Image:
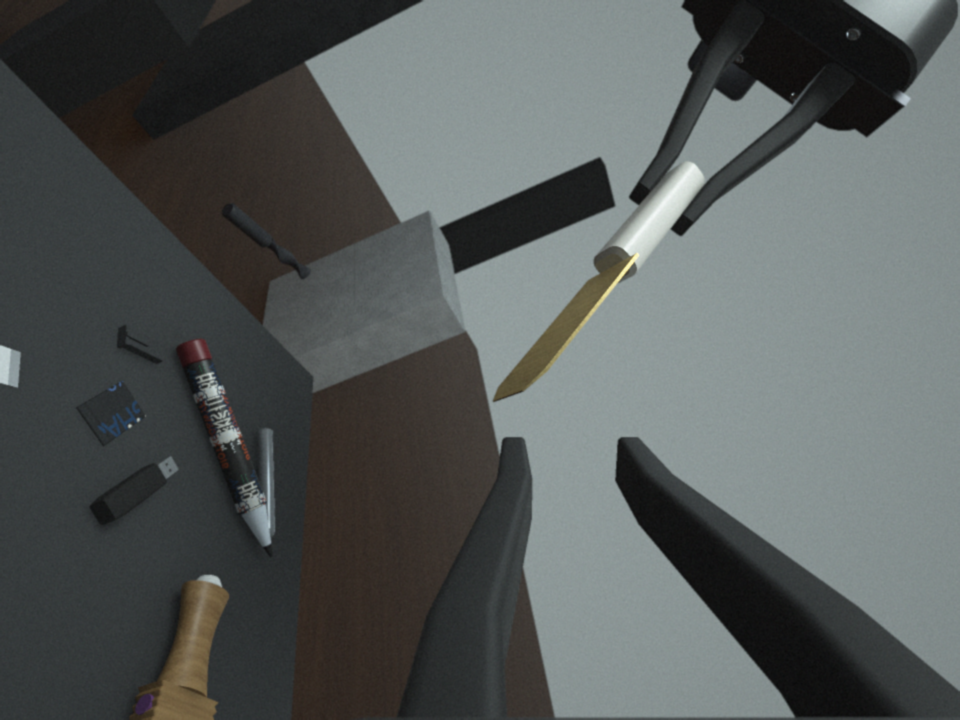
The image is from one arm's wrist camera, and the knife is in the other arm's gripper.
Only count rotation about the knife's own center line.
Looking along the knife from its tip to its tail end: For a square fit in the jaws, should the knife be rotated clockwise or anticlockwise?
anticlockwise
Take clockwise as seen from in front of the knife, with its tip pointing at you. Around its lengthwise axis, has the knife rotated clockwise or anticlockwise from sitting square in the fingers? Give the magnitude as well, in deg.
clockwise, 18°
